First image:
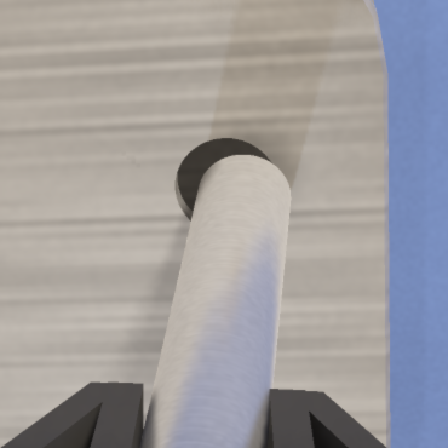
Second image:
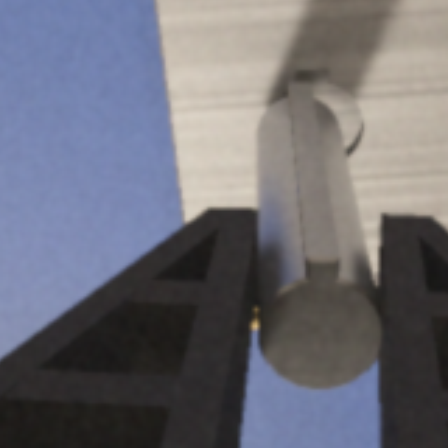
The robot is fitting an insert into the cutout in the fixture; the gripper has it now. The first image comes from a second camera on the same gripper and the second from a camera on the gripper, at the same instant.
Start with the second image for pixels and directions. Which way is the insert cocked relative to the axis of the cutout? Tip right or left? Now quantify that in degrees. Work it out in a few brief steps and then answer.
Tip at (298, 135)
30 mm back along its center line: (314, 273)
If it were straight, that would be at (302, 323)
The difference has a component of 13.5 px right
At about 14.6 px/mm, that's 13.5 / 14.6 = 0.9 mm
Its back end leans asin(0.9 / 30) = 2° that way, so its tip points left
Answer: left, 2°
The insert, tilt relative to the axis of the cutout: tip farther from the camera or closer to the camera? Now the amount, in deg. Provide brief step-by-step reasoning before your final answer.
Tip at (298, 135)
30 mm back along its center line: (314, 273)
If it were straight, that would be at (302, 323)
The difference has a component of 48.2 px closer to the camera
At about 12.33 px/mm, that's 48.2 / 12.33 = 3.9 mm
Its back end leans asin(3.9 / 30) = 7° that way, so its tip points farther from the camera
Answer: farther, 7°
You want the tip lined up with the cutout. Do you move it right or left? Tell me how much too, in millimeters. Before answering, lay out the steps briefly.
Tip at (298, 135), cutout at (316, 126)
Gap along the axis ≈ 1.9 mm
Pushed straight in, it lands at (298, 127)
Its miss has a component of 17.5 px left
Scale that way ≈ 10.76 px/mm
Offset = 17.5 / 10.76 = 1.6 mm
Answer: right, 1.6 mm
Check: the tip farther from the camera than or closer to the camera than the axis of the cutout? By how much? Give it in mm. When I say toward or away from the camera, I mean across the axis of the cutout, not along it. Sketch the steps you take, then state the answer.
The second image: tip at (298, 135), cutout at (316, 126)
The first image: tip at (244, 195), cutout at (226, 187)
Let g be the gap along the axis, d the offset away from the second image's camera, and s the offset to the right in the second image
s ≈ -1.6 mm
In the second image it looks 0.8 mm out along the axis: 0.43 g + 0.9 d + 0.02 s = 0.8
In the first image it looks 0.4 mm out along the axis: 0.35 g - 0.92 d + 0.17 s = 0.4
Solving: g = 1.9 mm, d = 0.0 mm
Answer: 0.0 mm
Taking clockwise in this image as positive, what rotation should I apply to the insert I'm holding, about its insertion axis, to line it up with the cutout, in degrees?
-5°
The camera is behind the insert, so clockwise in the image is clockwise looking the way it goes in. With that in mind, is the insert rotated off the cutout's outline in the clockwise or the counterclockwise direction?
It's rotated off in the clockwise direction.
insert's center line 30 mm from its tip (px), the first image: (208, 416)
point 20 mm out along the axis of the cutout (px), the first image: (209, 285)
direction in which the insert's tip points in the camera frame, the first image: [0.15, -0.53, 0.83]
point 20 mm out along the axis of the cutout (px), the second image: (321, 235)
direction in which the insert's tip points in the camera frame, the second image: [0.00, -0.29, 0.96]
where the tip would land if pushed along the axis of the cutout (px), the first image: (245, 187)
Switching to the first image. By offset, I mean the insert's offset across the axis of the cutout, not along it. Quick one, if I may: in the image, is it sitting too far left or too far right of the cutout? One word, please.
right
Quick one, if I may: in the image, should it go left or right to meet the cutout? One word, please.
left
